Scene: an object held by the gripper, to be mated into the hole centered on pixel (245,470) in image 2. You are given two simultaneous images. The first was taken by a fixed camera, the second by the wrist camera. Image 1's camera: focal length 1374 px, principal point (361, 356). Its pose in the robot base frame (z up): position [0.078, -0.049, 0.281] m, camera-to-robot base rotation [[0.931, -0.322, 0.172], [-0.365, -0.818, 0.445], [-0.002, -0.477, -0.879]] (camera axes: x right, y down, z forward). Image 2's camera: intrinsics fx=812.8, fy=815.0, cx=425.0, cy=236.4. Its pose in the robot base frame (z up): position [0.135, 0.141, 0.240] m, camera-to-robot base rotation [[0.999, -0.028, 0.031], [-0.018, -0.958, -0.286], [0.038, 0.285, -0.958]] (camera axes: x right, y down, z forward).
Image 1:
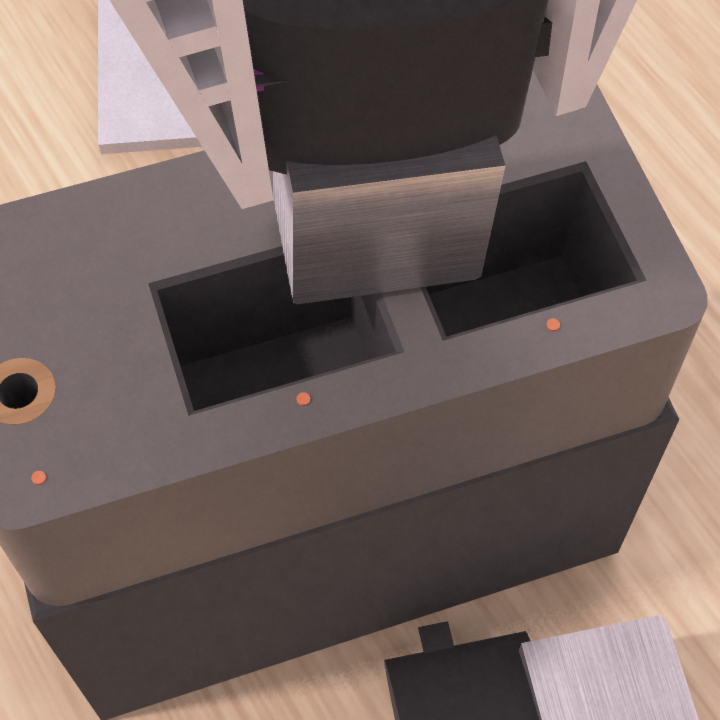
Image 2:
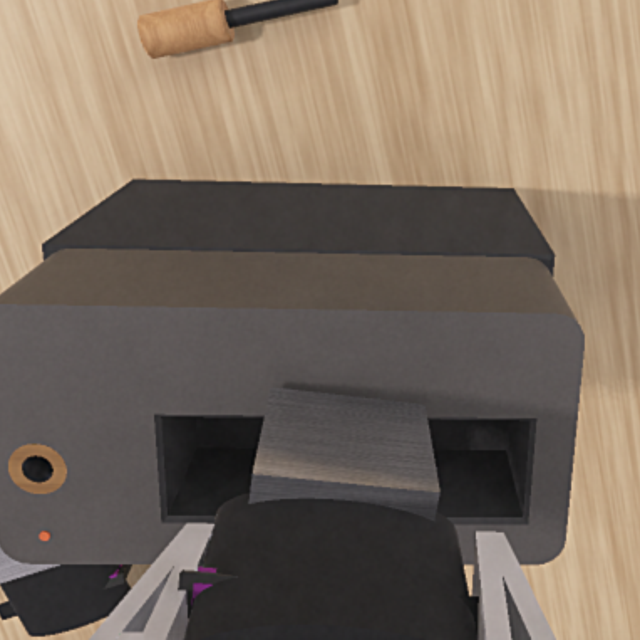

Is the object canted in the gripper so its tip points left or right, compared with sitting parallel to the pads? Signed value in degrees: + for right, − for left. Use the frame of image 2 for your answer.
-5

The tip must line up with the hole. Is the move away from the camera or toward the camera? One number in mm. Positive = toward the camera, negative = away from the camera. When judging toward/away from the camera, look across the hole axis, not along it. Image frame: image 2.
-11

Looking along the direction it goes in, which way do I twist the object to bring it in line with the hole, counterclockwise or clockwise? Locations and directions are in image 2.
Twist it 8° counterclockwise.

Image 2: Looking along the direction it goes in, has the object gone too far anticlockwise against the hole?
No

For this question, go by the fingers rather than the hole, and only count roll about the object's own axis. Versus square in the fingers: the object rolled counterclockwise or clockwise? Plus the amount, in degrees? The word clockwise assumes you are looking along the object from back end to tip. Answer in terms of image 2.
clockwise, 8 deg

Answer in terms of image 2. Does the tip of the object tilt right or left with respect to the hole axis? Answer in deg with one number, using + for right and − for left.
-3

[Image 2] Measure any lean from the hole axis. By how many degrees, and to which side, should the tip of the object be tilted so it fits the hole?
3° to the right
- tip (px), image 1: (375, 241)
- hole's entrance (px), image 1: (274, 317)
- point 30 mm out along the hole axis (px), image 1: (261, 203)
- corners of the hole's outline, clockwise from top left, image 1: (156, 286), (350, 232), (396, 348), (193, 408)
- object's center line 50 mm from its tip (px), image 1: (395, 14)
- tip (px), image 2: (341, 439)
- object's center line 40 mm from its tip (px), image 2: (337, 585)
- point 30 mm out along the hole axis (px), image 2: (212, 577)
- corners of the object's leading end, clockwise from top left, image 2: (274, 387), (420, 403), (404, 488), (263, 474)
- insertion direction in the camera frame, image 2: [-0.04, -0.28, 0.96]
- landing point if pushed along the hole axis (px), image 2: (341, 437)
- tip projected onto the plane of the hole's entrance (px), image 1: (375, 244)
